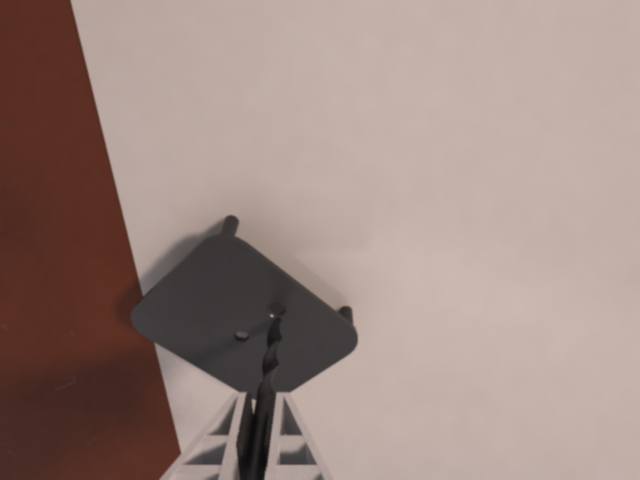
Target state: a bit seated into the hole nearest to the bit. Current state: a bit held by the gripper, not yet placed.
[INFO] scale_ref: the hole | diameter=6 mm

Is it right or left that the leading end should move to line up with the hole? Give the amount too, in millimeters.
left, 0.7 mm

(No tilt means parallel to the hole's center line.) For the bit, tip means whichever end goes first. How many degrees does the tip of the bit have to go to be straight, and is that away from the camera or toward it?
8.6°, toward the camera

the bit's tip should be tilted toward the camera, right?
yes

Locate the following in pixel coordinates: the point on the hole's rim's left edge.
(267, 309)

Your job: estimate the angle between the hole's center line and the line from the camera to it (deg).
43.5°

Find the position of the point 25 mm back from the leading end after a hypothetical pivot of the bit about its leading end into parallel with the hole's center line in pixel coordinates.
(268, 386)

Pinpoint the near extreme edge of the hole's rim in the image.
(277, 303)

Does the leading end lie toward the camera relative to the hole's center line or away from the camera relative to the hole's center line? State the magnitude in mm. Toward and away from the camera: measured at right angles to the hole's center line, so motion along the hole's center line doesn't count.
away, 5.2 mm

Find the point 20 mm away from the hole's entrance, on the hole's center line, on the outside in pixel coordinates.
(269, 358)

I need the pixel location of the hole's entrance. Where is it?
(276, 310)

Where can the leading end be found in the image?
(276, 322)

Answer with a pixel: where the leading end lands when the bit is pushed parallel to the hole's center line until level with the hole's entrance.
(276, 321)

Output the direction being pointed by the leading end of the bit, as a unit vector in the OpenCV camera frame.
[0.00, -0.42, 0.91]
